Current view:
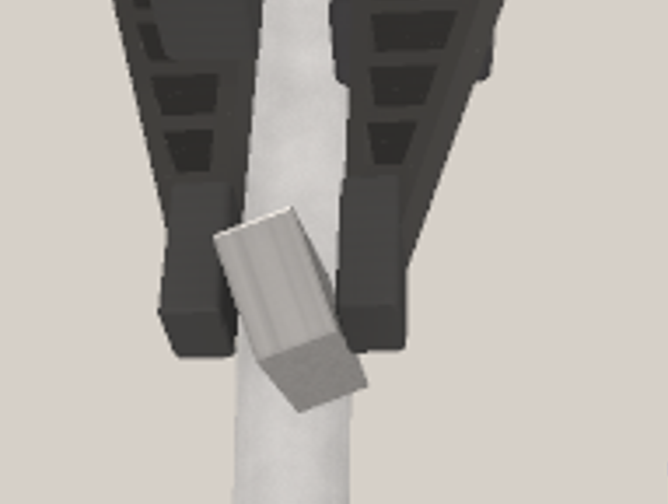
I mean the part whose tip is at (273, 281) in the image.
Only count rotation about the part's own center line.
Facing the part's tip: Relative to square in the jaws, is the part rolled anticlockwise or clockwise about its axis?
Anticlockwise
